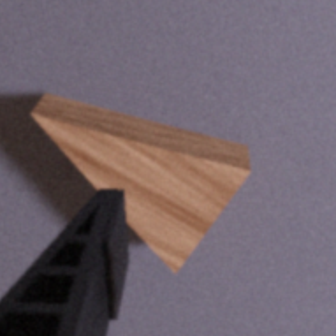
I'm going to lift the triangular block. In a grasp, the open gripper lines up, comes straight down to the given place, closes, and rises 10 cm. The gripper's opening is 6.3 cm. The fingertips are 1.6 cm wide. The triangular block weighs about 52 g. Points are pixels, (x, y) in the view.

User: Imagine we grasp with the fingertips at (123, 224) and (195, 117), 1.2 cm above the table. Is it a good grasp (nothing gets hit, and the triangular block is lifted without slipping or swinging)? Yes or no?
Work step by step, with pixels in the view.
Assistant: Way in: clear.
The fingers overlap it by 1.9 cm from their tips.
Width at the pads: 4.5 cm
Once gripped, the pads press on it about 20° from head-on.
Weight: about 52 g
Center of mass: (155, 175), 0.1 cm horizontally from the middle of where it's gripped
The pads can hold that.
Answer: Yes
